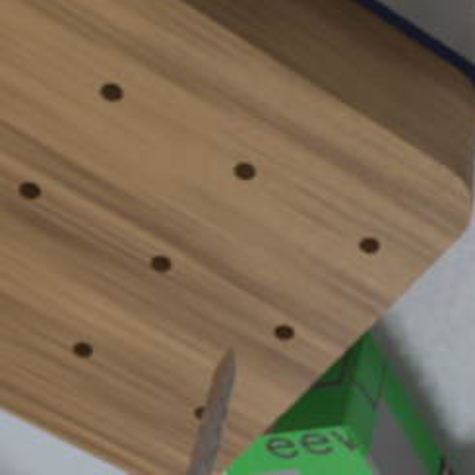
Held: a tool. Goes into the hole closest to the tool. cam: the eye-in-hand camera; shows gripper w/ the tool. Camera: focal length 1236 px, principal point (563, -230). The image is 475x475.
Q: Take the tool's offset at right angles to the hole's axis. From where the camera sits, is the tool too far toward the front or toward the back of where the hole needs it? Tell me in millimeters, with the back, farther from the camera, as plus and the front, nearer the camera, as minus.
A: +2.1 mm
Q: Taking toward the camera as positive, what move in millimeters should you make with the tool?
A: 2.1 mm
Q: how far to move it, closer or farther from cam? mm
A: closer, 2.1 mm
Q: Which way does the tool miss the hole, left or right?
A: right
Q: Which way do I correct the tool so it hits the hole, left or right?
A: left
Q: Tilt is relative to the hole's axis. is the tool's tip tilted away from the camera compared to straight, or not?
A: yes
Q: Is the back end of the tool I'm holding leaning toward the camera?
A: Yes.
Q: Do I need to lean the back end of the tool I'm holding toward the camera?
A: No.
